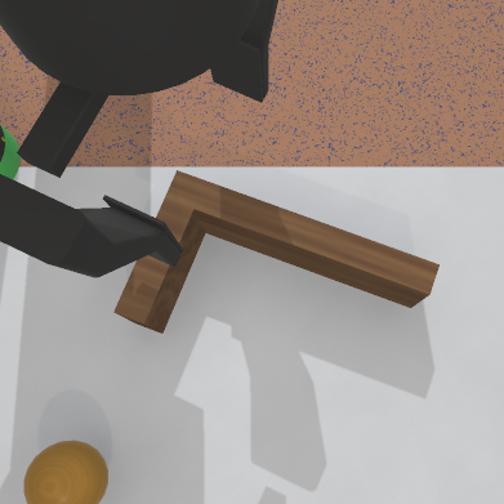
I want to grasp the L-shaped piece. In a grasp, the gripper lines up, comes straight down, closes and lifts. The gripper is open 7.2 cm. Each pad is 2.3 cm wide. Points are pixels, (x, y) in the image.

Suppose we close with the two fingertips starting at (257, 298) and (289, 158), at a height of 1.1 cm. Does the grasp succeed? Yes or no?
Yes
